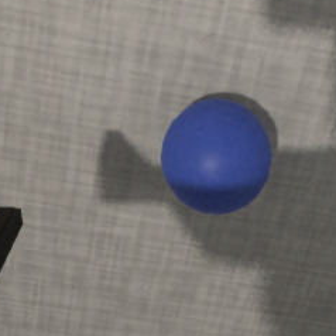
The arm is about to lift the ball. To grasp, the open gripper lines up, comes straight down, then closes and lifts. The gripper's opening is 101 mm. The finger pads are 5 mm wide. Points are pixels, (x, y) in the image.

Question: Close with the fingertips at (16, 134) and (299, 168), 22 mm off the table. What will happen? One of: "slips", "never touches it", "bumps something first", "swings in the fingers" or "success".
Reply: success
